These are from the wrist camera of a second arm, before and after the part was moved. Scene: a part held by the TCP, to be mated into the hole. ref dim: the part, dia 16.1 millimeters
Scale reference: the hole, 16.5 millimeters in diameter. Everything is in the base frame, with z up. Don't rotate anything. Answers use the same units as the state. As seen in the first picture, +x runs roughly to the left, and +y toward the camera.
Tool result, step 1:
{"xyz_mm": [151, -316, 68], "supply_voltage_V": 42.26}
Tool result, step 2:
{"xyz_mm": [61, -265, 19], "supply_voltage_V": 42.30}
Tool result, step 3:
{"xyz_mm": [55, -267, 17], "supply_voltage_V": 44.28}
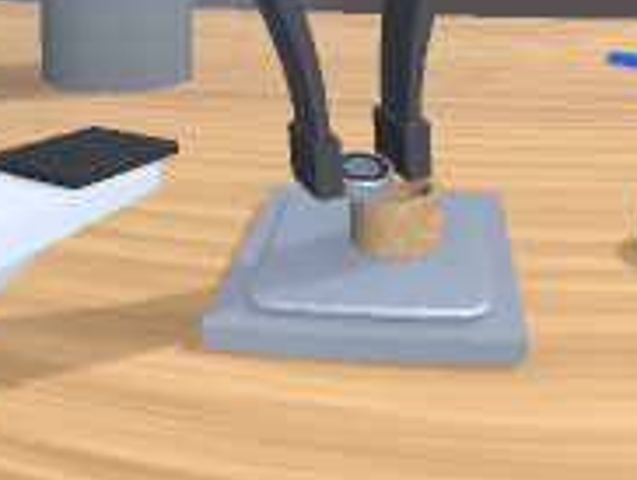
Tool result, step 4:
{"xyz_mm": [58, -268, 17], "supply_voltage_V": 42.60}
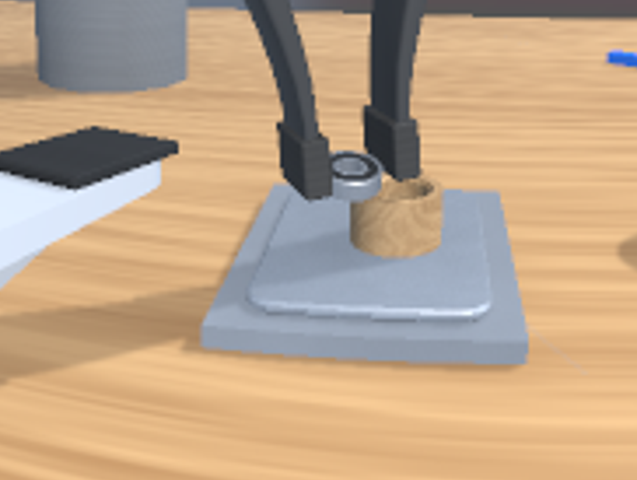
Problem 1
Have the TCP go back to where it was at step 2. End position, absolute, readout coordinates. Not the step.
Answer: [61, -265, 19]
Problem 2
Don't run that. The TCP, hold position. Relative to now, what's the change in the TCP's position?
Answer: [0, 0, 0]
